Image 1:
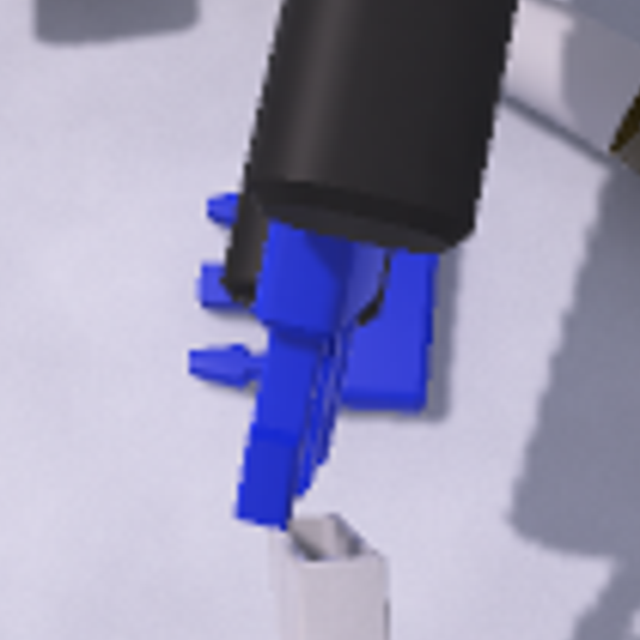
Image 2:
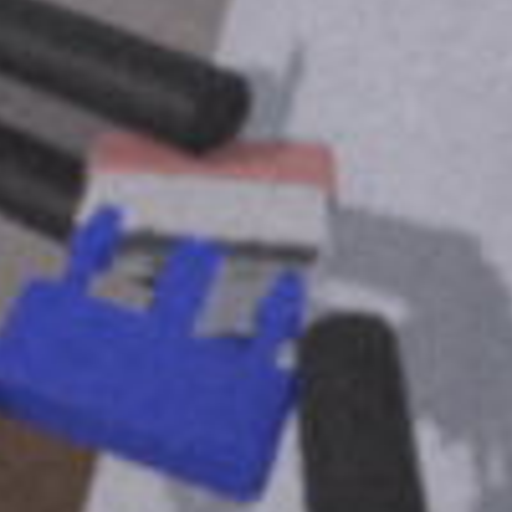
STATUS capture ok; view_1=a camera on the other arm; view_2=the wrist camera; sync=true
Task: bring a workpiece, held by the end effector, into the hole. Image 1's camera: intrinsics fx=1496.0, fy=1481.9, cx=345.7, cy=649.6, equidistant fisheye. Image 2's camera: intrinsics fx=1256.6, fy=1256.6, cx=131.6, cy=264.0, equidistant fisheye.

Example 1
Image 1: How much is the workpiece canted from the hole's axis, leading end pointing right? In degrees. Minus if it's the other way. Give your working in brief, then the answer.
Leading end at [284, 487]
20 mm back along its center line: [322, 301]
If it were straight, that would be at [270, 296]
The difference has a component of 50.5 px right
At about 9.87 px/mm, that's 50.5 / 9.87 = 5.1 mm
Its back end leans asin(5.1 / 20) = 15° that way, so its leading end points left
Answer: -15

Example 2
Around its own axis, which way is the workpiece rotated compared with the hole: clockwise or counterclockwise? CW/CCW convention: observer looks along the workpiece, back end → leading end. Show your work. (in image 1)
Across its leading end, its midline runs from [260, 481] to [308, 492]
Matched to the hole, that would run from [260, 483] to [308, 491]
So it's rolled about 13° clockwise
Answer: clockwise

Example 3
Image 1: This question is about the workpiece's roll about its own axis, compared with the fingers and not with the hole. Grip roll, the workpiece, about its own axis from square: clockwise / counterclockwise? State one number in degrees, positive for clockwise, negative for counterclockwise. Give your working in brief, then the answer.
Across its leading end, its midline runs from [260, 481] to [308, 492]
Square in the fingers, that would run from [260, 483] to [308, 491]
So it's rolled about 11° clockwise
Answer: 11

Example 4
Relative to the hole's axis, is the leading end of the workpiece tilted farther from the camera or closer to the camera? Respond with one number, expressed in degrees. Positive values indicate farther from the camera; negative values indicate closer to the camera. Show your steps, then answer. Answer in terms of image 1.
If it were straight, the workpiece would be seen about 84° from end-on
It's seen about 75° from end-on
Its back end leans 84 - 75 = 9° closer to the camera, so its leading end points farther from the camera
Answer: 9

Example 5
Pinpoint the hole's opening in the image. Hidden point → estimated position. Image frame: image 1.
[319, 535]

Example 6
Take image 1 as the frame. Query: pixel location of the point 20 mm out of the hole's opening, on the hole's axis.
[306, 345]

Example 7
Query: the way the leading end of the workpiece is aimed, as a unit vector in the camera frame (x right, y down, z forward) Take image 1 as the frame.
[-0.20, 0.91, 0.36]

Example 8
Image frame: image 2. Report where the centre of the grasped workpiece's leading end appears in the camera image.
[199, 250]

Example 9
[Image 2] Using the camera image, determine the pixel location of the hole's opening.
[201, 255]

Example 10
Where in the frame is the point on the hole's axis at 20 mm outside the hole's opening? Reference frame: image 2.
[190, 319]

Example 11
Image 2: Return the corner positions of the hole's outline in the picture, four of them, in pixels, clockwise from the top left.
[84, 229], [320, 246], [317, 282], [83, 265]

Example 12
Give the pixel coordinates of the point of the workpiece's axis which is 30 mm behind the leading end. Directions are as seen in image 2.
[135, 396]

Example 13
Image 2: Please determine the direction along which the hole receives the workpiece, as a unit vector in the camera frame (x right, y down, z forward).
[0.12, -0.43, 0.89]

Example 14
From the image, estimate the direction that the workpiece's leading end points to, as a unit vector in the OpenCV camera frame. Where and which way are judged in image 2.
[0.30, -0.61, 0.73]

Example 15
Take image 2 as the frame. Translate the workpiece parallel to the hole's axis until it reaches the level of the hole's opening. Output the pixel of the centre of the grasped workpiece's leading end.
[201, 235]

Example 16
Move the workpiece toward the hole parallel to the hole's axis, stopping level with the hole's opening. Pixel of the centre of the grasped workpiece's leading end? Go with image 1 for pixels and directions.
[288, 538]

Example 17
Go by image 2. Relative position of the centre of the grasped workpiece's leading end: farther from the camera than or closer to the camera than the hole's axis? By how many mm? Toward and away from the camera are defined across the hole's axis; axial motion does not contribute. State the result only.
closer, 3.3 mm
